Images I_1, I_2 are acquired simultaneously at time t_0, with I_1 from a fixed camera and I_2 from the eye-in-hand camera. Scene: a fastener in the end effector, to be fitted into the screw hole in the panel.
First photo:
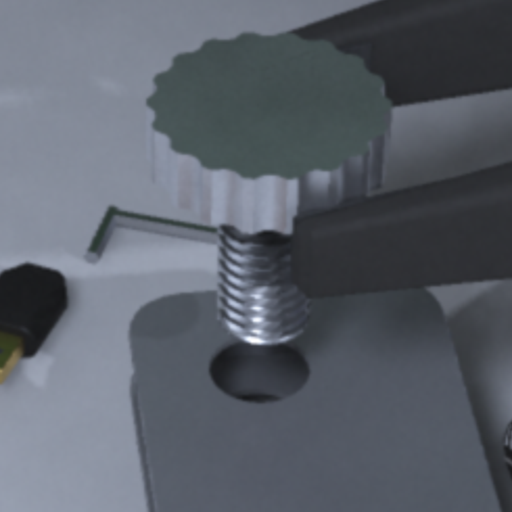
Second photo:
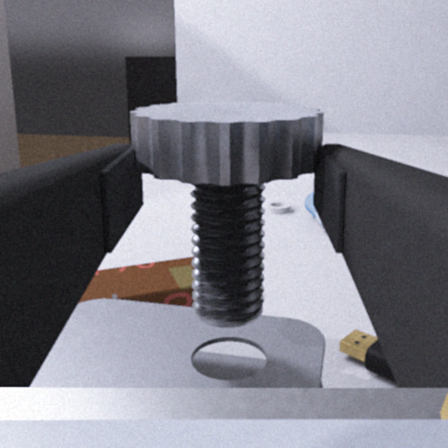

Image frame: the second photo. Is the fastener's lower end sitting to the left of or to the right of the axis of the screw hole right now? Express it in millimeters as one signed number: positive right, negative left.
0
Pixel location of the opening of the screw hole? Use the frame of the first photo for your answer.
(259, 367)
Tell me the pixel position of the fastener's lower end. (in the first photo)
(263, 315)
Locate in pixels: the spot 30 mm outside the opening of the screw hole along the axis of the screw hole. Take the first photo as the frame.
(262, 260)
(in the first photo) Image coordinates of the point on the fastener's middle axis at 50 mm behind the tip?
(268, 125)
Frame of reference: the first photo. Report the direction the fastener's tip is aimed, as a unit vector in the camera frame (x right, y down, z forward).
[-0.03, 0.76, 0.65]
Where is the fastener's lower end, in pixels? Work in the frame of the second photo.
(228, 310)
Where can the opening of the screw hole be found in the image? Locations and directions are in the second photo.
(228, 357)
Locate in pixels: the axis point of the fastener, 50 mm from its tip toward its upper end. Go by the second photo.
(227, 131)
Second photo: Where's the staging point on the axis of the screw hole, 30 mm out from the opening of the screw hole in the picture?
(228, 258)
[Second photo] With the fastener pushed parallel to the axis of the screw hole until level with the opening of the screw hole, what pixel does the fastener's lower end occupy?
(228, 358)
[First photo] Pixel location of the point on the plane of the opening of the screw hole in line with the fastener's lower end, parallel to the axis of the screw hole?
(262, 367)
